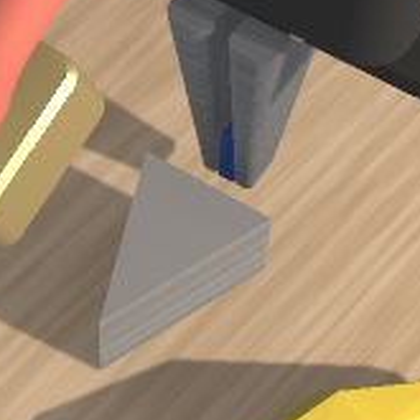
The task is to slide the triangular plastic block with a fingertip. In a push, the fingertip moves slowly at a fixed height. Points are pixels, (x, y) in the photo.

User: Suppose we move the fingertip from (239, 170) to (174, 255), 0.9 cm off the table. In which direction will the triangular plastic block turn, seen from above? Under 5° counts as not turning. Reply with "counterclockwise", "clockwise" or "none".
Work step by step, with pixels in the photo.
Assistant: In the photo, it goes mostly down.
The center of mass is at (172, 254). Projected to the push's height, it's at (171, 260).
The push's line passes through the center of mass.
Pushing down, through the center of mass, slides it with almost no turn.
Answer: none
